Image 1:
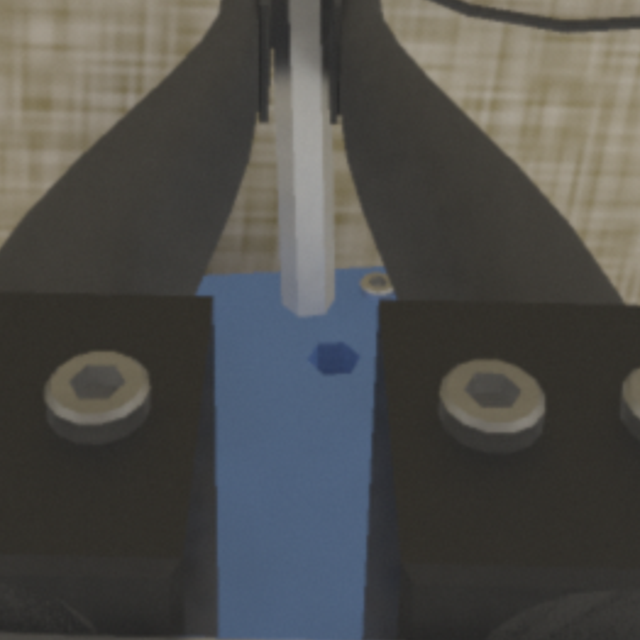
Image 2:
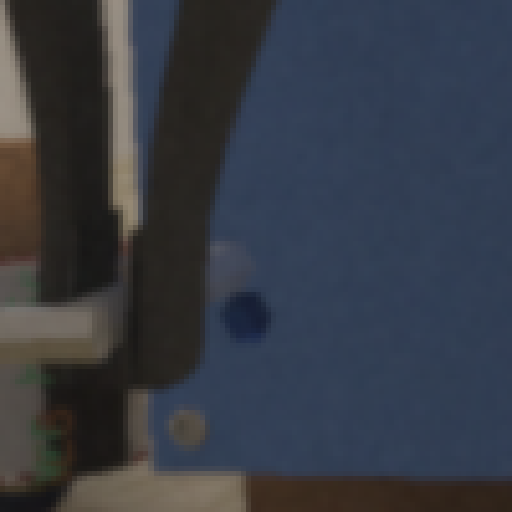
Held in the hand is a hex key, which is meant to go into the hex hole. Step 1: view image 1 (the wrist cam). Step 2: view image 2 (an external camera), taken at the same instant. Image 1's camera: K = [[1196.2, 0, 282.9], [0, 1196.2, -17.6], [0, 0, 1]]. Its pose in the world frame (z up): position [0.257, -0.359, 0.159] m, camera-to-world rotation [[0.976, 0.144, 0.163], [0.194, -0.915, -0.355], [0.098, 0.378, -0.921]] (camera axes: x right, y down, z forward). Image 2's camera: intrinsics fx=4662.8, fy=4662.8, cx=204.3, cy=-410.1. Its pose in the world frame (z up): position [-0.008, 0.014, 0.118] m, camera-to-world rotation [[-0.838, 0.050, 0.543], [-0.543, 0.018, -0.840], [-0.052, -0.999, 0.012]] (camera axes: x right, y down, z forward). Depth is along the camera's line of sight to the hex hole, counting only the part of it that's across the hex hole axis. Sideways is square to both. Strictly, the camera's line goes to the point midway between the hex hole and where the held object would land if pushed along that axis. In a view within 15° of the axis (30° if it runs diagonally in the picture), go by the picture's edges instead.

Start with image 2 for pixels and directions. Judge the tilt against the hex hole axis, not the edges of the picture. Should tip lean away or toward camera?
toward

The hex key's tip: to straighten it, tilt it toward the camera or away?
Toward, by 2°.

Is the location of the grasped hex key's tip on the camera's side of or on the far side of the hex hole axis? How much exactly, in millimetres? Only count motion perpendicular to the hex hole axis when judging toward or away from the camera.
camera's side, 7.1 mm

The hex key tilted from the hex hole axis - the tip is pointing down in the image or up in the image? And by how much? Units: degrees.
up, 1°

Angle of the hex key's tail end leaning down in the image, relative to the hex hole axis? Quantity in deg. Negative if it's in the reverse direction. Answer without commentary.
1

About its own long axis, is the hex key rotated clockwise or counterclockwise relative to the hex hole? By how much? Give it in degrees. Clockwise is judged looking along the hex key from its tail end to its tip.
counterclockwise, 2°

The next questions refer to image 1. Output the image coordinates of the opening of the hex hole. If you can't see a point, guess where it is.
(334,358)

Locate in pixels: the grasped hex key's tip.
(308,303)

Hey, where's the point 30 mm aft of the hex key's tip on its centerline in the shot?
(302,70)

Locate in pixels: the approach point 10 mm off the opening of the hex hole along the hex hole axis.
(336,293)

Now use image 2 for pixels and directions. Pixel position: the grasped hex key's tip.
(230,265)

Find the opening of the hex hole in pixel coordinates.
(246,316)

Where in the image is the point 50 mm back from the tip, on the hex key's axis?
(71,334)

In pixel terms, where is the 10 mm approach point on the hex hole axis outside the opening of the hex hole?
(215,329)

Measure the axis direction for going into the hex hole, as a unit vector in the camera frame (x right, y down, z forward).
[0.38, -0.01, 0.93]

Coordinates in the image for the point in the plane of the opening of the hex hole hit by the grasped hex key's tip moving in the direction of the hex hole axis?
(278,247)

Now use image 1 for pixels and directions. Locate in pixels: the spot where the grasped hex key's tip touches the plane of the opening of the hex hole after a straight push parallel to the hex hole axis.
(306,406)
